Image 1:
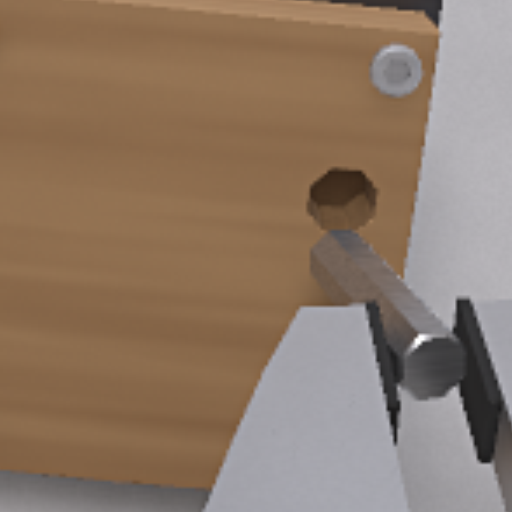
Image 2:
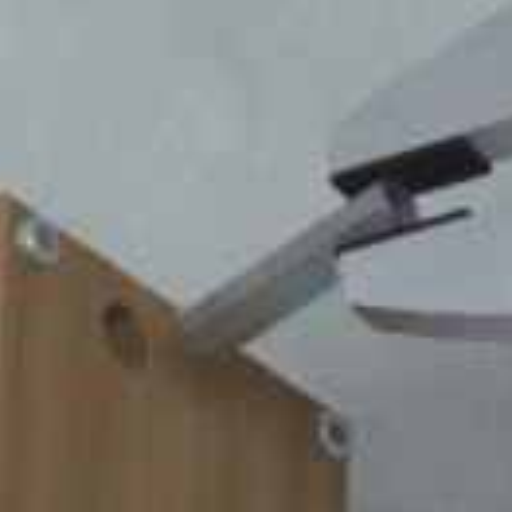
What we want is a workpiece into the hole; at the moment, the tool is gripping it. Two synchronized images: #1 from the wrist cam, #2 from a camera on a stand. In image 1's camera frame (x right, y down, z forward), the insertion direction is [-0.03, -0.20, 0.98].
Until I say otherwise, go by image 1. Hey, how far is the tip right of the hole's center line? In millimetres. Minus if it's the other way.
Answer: -2.8
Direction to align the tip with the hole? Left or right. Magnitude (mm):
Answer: right, 2.8 mm
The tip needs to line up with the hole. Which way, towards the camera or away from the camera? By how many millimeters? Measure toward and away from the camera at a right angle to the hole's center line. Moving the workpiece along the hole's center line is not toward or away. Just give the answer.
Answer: towards, 4.5 mm
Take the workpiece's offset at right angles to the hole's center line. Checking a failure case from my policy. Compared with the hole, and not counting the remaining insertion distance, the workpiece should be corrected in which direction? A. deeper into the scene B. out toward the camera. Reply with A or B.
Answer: B
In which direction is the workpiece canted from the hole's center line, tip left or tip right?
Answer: left
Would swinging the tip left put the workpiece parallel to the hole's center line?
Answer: no
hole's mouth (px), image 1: (342, 202)
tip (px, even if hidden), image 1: (338, 257)
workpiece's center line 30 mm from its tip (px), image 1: (419, 350)
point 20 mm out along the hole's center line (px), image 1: (362, 257)
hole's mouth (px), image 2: (127, 336)
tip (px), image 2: (195, 340)
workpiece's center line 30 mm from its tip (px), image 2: (372, 222)
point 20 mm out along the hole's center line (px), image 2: (248, 284)
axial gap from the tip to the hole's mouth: 6.9 mm
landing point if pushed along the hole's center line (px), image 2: (153, 358)
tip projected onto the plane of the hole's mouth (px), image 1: (332, 238)
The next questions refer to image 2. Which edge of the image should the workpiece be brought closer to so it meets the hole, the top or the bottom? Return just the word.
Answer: top
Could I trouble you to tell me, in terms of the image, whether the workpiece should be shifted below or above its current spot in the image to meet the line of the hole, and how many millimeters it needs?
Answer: Above, 3.9 mm
